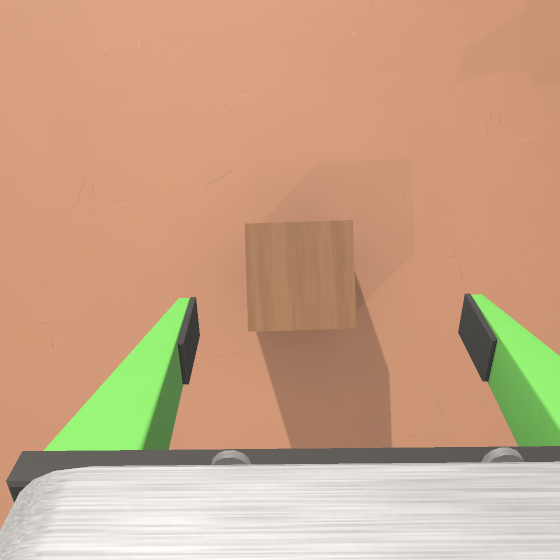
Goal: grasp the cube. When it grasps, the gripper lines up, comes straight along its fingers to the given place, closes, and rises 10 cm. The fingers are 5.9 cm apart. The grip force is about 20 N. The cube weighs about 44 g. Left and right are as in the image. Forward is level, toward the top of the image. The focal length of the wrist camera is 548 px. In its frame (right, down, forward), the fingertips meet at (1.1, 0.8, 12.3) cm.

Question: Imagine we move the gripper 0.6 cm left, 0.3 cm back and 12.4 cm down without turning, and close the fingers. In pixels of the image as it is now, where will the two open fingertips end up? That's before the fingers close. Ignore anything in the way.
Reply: (227, 311) and (358, 309)

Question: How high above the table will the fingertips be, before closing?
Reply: 0.6 cm

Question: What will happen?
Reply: It's held firmly, and lifts cleanly.
